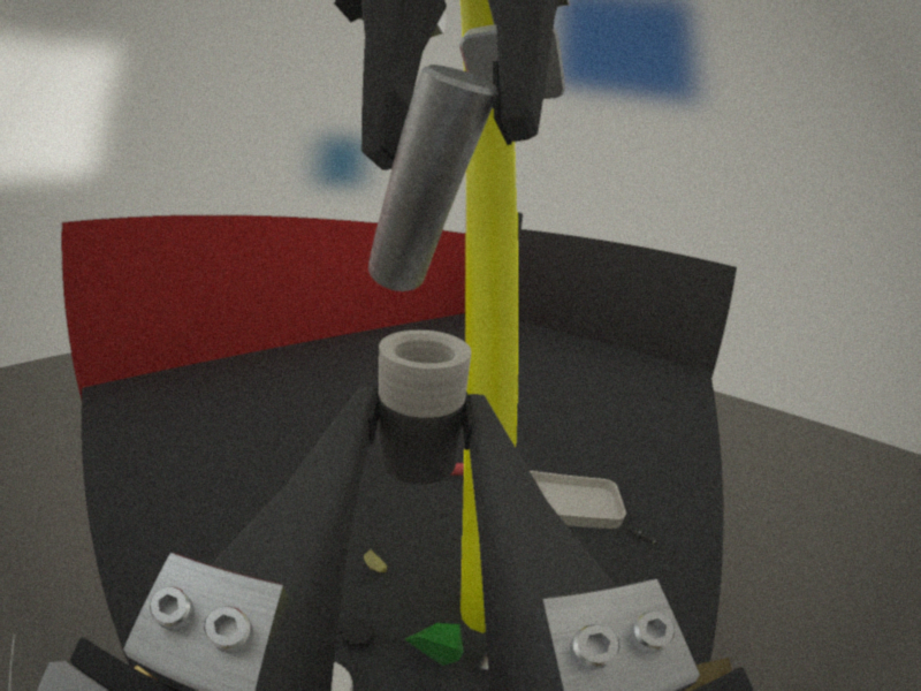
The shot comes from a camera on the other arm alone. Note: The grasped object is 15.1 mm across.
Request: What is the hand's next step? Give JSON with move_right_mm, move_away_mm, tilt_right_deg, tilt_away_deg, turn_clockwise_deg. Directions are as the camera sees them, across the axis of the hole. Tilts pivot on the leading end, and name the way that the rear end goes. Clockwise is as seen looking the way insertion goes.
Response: {"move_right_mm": 9.1, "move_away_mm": -1.8, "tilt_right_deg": -11, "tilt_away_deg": 29, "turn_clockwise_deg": 0}
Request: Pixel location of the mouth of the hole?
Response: (425, 347)
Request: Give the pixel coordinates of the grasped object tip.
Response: (395, 272)
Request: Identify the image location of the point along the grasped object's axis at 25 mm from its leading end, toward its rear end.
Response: (420, 192)
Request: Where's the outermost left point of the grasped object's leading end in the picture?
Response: (371, 268)
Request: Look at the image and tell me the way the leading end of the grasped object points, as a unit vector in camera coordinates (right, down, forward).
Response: [-0.32, 0.59, 0.74]
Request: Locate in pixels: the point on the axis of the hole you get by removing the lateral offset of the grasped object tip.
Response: (430, 276)
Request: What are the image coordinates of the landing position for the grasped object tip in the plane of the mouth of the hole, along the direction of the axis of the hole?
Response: (392, 342)
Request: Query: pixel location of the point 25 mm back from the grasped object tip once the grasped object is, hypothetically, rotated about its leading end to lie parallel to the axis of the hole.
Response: (402, 177)
